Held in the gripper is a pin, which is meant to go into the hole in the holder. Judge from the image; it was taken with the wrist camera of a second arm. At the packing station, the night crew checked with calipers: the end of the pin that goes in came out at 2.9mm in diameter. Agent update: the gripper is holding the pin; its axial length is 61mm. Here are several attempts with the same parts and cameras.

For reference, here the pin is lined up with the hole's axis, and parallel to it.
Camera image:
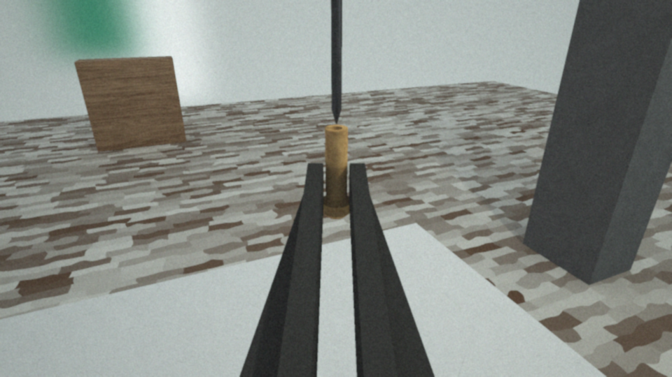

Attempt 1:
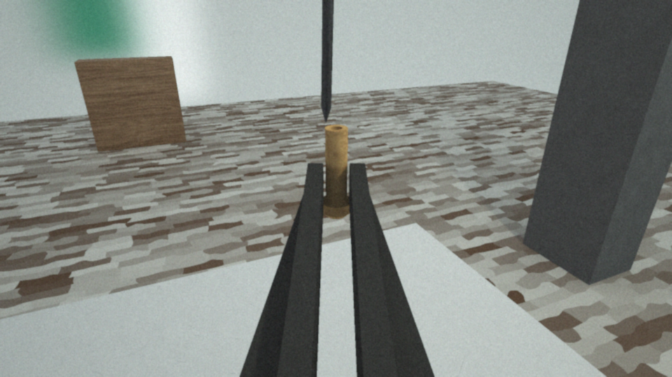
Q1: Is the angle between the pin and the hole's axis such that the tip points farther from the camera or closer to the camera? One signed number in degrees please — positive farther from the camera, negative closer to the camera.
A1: +3.0
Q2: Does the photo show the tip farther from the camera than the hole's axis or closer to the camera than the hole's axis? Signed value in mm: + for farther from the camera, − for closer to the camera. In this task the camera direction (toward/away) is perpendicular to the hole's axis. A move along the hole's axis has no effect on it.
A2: -1.3
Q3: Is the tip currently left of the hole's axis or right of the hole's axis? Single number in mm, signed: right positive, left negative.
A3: -3.0
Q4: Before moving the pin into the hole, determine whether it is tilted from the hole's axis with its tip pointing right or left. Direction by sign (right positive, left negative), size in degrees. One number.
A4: -1.6
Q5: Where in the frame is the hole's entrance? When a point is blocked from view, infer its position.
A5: (336, 128)
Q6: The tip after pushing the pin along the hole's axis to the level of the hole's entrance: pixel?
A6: (326, 129)
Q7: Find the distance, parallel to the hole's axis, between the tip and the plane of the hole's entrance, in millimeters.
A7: 2.2 mm

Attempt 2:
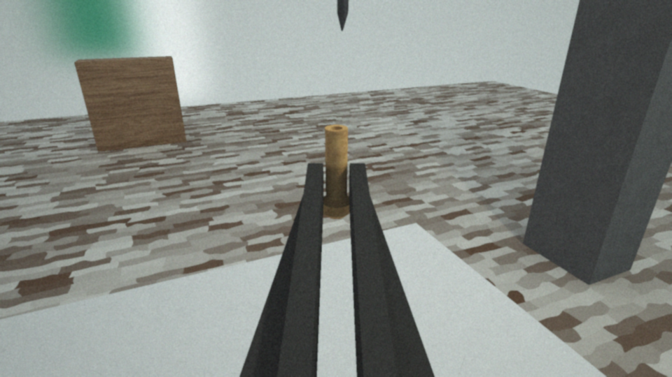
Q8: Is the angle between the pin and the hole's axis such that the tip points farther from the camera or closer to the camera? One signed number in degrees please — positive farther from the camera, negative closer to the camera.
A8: -2.1
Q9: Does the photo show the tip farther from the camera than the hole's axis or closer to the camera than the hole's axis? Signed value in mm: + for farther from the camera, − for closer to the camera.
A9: -0.8
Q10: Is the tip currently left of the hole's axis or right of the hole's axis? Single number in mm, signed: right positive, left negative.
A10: +1.4
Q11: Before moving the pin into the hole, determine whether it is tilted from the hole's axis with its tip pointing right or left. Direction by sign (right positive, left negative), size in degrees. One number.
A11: -1.3
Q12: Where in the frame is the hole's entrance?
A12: (336, 128)
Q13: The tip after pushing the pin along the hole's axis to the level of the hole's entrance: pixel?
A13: (341, 128)
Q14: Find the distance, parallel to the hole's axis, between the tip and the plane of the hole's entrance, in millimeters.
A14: 26.3 mm

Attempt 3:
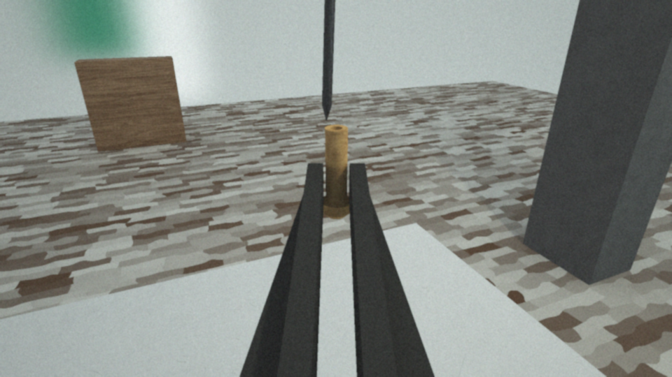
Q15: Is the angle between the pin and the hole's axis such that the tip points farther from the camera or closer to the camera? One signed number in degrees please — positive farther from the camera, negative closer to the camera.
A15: -3.5
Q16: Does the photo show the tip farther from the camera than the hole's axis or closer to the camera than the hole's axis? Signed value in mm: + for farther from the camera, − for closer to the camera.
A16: +2.1
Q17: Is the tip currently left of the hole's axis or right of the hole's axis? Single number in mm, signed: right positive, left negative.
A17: -2.9
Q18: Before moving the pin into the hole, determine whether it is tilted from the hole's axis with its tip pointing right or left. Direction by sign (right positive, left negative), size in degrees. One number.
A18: -2.2
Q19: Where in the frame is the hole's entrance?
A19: (336, 128)
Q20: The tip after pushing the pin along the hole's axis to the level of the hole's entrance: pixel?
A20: (326, 125)
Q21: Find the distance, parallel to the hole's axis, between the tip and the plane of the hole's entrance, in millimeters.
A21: 1.8 mm

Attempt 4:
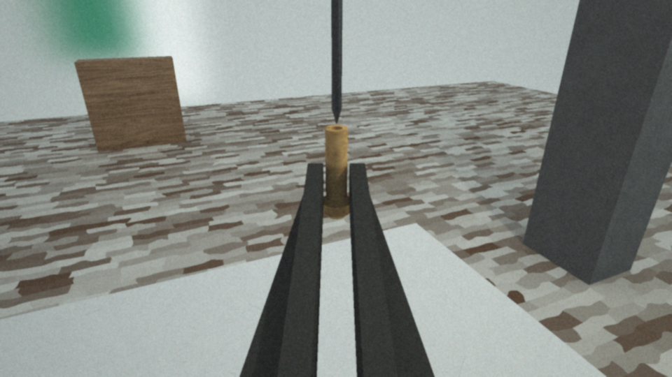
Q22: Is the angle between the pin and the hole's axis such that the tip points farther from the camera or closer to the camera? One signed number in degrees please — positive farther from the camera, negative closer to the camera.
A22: 0.0
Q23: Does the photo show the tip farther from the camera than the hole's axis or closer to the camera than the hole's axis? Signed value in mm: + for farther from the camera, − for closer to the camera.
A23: +0.1
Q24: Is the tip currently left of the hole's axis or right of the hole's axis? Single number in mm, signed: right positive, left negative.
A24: +0.1
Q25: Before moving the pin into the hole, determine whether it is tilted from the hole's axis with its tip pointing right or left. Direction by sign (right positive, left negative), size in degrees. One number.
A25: 0.0
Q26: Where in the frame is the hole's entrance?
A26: (336, 128)
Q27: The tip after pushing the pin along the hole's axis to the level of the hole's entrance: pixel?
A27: (336, 127)
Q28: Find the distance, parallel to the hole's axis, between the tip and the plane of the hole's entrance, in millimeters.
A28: 1.4 mm

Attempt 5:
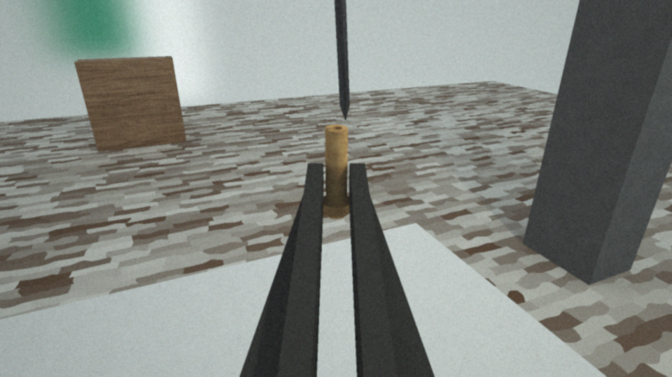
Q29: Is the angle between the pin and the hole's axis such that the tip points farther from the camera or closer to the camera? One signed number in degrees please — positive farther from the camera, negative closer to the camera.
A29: +6.0
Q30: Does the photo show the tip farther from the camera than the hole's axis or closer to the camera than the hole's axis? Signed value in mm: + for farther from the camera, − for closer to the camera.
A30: -0.5
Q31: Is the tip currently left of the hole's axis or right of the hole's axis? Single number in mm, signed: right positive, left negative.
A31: +2.6
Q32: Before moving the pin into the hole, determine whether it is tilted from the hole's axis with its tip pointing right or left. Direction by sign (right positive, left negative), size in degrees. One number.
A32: +3.1
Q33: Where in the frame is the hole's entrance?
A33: (336, 128)
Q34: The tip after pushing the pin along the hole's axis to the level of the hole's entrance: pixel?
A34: (345, 128)
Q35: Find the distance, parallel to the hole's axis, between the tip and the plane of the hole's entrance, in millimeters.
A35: 2.6 mm

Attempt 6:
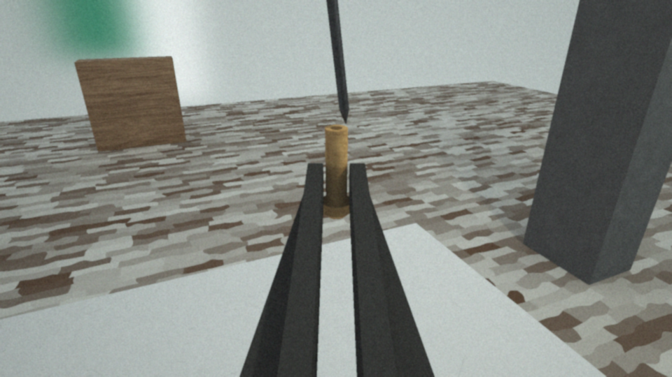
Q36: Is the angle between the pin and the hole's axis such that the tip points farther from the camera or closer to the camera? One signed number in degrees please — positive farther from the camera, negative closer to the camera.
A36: +4.3
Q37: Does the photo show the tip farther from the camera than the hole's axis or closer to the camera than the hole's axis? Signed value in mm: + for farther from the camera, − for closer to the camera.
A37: +1.3
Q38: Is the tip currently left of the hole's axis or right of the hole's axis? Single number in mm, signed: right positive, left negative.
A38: +2.7
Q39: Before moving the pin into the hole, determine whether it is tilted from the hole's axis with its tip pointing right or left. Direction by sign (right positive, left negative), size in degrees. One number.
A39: +6.8
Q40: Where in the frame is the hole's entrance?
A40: (336, 128)
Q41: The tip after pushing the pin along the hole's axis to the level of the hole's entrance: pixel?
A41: (345, 126)
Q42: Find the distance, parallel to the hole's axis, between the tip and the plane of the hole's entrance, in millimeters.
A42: 0.9 mm

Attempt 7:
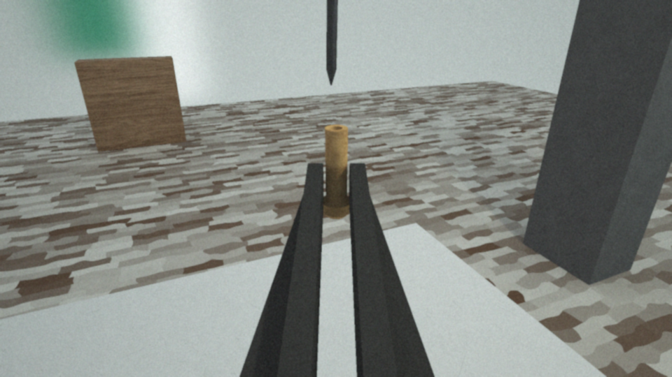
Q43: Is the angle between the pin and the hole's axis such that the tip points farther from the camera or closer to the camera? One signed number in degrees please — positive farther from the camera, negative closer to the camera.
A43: -1.6
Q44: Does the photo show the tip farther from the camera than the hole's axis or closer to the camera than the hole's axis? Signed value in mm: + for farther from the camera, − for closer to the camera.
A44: +1.6
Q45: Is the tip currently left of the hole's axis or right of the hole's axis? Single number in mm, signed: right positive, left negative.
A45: -1.5
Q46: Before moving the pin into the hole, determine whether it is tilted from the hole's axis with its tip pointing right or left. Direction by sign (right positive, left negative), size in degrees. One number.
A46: -1.1
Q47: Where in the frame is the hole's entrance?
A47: (336, 128)
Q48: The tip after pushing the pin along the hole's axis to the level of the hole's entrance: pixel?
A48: (331, 126)
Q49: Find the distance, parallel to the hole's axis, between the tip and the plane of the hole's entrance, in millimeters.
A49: 11.9 mm
